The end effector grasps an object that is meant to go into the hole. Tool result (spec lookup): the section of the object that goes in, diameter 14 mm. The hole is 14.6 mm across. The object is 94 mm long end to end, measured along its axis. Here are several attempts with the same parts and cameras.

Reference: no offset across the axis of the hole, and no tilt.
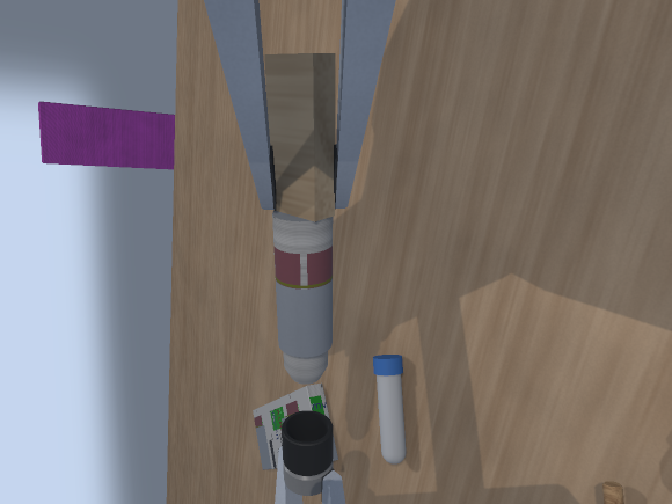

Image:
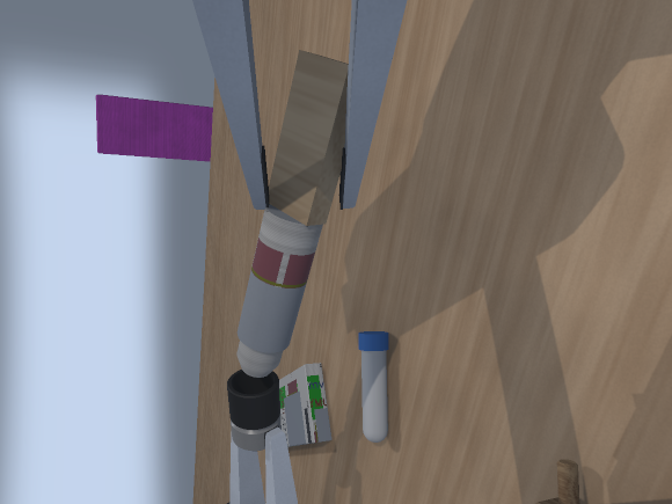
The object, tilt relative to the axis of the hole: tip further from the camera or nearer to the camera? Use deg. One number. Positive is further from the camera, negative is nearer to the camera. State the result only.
4
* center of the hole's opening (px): (253, 380)
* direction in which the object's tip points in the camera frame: [-0.25, 0.88, 0.41]

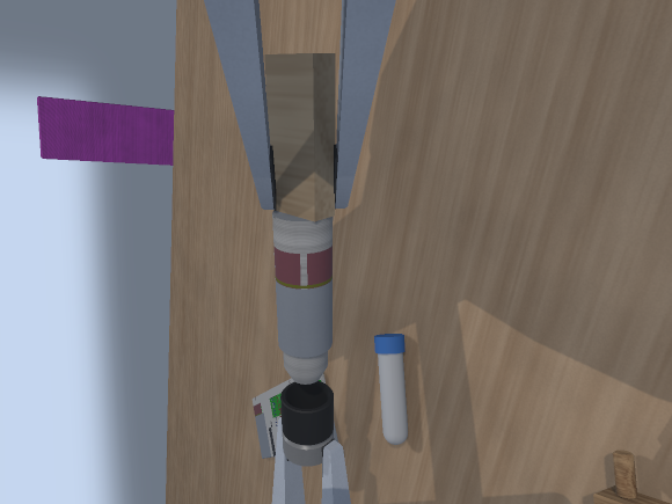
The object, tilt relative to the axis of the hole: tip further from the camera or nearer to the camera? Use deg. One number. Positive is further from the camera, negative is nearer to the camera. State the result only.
0
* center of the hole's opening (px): (307, 394)
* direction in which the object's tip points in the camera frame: [0.01, 0.92, 0.39]

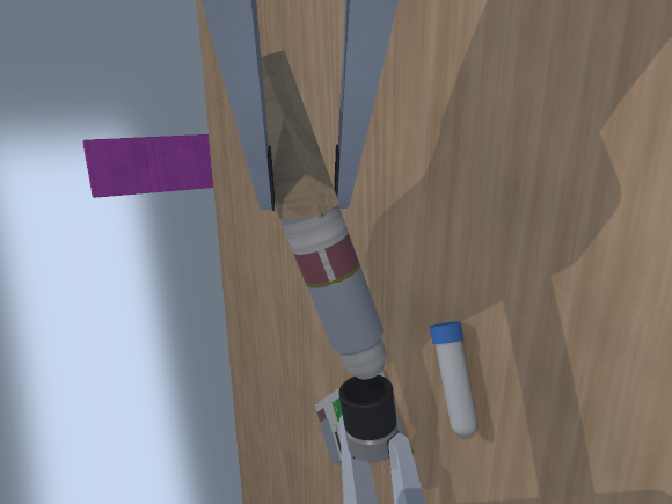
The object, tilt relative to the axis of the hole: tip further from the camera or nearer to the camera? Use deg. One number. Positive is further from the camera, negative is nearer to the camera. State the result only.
-1
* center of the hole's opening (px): (365, 388)
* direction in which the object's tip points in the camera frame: [0.35, 0.88, 0.33]

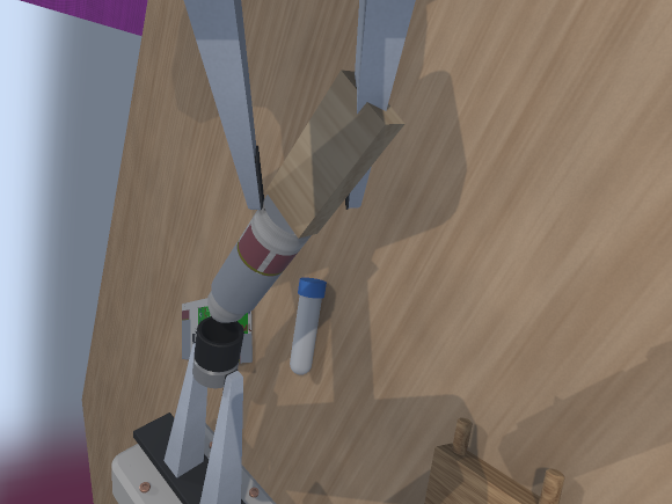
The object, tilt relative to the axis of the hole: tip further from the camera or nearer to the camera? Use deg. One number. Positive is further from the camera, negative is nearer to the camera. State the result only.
16
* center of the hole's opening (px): (220, 329)
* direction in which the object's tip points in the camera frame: [-0.49, 0.56, 0.67]

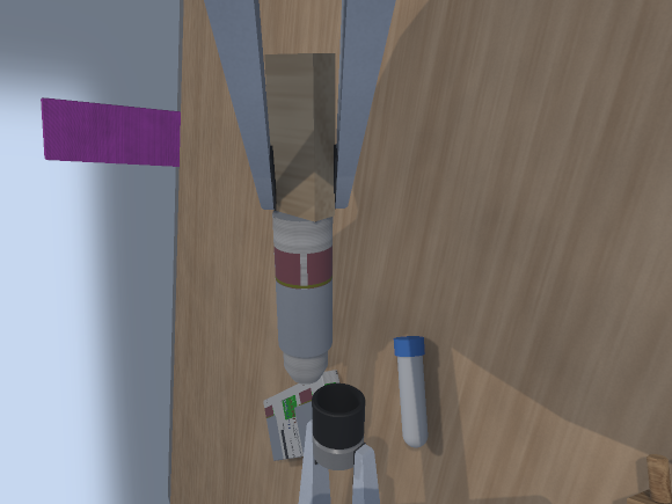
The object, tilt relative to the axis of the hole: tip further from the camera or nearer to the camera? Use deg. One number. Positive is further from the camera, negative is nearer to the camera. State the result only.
0
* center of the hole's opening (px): (338, 398)
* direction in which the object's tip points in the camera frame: [0.01, 0.92, 0.40]

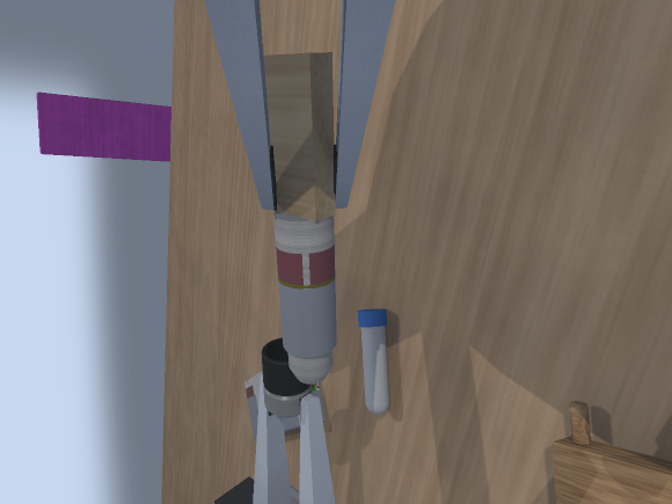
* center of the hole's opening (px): (286, 349)
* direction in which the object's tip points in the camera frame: [0.04, 0.92, 0.39]
